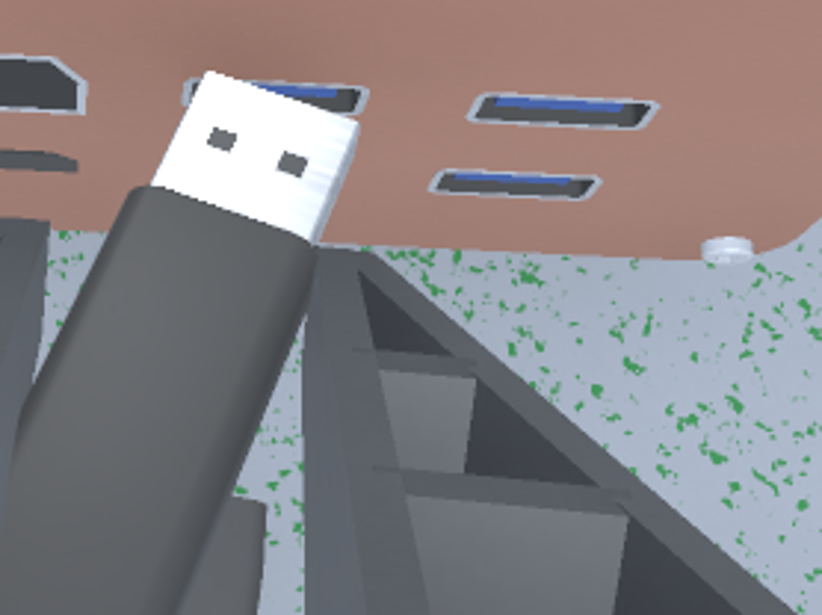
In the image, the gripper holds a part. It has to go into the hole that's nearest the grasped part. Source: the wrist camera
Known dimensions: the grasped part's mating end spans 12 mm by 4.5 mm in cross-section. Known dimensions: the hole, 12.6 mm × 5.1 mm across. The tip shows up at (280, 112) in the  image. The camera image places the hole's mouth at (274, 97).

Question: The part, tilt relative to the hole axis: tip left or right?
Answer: right

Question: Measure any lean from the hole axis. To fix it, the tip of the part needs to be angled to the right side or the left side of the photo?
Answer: It needs to be angled to the left side.

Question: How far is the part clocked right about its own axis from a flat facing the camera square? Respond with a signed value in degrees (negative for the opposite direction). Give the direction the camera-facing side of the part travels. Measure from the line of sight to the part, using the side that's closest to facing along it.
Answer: -9

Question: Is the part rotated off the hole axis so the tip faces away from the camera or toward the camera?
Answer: away

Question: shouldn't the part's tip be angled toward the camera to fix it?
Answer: yes

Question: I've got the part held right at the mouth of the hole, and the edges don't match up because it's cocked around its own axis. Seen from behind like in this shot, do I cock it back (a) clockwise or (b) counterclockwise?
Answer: a

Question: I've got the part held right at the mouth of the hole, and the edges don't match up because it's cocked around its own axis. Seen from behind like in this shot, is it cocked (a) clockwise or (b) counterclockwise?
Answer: b

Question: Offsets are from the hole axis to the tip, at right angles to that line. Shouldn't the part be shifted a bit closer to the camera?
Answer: No

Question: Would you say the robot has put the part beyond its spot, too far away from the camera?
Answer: No
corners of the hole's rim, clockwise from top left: (193, 80), (362, 89), (353, 113), (189, 104)
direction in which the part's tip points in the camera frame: [0.36, -0.70, 0.62]
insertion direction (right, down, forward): [0.03, -0.92, 0.40]
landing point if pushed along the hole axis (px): (280, 79)
